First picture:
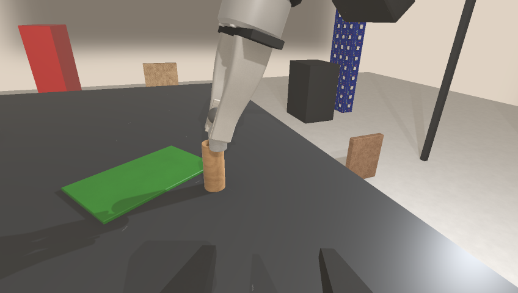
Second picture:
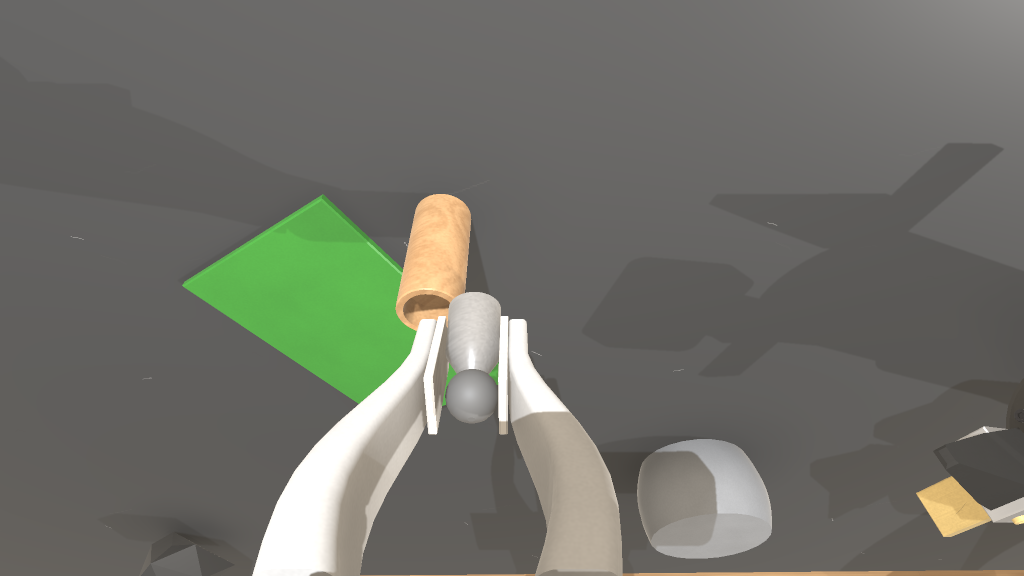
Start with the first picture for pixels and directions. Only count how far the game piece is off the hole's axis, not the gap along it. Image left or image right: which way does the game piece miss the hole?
Image right
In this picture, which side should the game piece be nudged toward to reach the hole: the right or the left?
It should be nudged toward the left.
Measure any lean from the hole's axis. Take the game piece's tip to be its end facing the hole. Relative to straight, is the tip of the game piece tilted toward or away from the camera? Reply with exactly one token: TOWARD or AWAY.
AWAY
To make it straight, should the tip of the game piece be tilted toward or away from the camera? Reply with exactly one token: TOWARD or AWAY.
TOWARD
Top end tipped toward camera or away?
toward
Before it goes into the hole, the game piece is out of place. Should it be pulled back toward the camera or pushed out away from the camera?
Pushed out
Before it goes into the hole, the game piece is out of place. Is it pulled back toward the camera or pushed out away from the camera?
Pulled back
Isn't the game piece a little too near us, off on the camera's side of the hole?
Yes
